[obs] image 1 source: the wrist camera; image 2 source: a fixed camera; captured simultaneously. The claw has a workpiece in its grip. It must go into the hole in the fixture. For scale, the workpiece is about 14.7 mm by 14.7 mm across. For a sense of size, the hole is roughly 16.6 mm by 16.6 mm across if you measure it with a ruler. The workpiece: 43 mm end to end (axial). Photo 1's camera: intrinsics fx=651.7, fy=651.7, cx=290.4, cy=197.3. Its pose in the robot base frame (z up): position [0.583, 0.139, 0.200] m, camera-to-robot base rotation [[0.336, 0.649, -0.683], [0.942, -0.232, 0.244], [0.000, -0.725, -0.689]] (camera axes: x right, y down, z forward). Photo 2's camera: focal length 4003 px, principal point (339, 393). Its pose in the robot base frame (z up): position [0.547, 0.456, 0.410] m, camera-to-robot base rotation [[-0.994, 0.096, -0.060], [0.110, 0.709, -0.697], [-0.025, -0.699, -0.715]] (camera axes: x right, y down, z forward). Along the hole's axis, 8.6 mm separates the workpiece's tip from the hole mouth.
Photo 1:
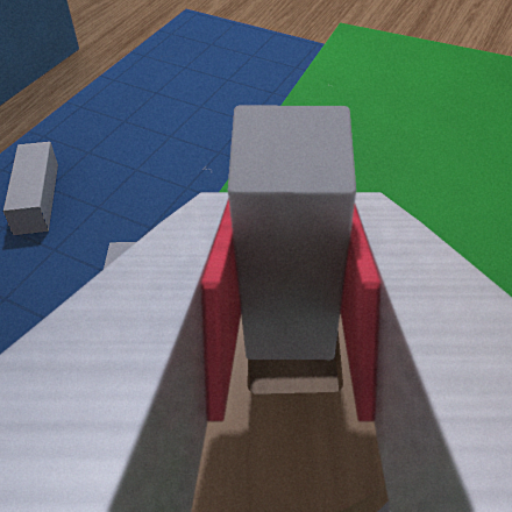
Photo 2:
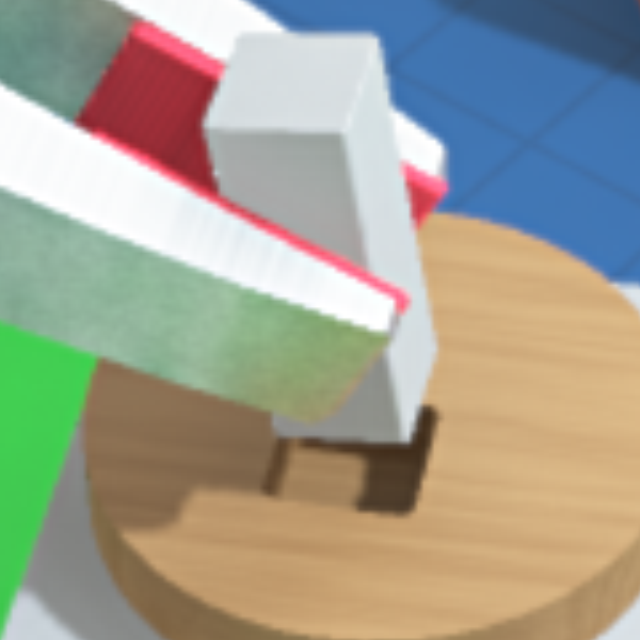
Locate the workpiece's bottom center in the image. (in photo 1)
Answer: (290, 320)
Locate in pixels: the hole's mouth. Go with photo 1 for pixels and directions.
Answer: (294, 351)
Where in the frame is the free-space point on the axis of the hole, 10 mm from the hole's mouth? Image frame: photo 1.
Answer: (294, 318)
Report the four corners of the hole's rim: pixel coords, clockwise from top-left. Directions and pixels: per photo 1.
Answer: (248, 314), (336, 312), (344, 391), (247, 394)
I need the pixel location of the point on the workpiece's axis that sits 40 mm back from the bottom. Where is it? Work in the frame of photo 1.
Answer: (291, 164)
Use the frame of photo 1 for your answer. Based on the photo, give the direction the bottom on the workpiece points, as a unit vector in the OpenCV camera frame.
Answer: [-0.01, 0.63, 0.78]
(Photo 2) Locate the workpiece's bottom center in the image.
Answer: (356, 391)
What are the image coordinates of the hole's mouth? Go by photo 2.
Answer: (351, 451)
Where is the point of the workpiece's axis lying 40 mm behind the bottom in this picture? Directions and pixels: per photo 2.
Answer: (296, 104)
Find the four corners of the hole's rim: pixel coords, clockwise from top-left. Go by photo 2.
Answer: (292, 387), (442, 407), (412, 518), (259, 497)
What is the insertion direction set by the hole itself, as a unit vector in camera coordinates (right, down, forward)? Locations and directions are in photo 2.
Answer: [0.02, 0.70, 0.71]
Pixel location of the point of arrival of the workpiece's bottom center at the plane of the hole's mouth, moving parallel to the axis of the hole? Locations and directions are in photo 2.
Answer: (358, 447)
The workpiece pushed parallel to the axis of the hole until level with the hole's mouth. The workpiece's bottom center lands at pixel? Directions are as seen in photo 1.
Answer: (290, 348)
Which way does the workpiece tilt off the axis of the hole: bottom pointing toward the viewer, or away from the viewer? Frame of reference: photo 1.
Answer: away
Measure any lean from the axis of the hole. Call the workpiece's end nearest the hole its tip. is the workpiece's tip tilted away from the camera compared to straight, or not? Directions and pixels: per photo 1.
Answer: yes
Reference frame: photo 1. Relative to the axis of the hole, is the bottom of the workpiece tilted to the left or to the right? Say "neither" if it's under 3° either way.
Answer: neither
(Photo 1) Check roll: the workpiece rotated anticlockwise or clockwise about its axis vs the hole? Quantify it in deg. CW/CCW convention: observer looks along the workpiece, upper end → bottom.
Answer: clockwise, 2°
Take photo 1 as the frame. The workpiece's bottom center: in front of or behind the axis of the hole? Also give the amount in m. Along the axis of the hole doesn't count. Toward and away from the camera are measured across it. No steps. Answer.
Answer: behind, 0.0005 m
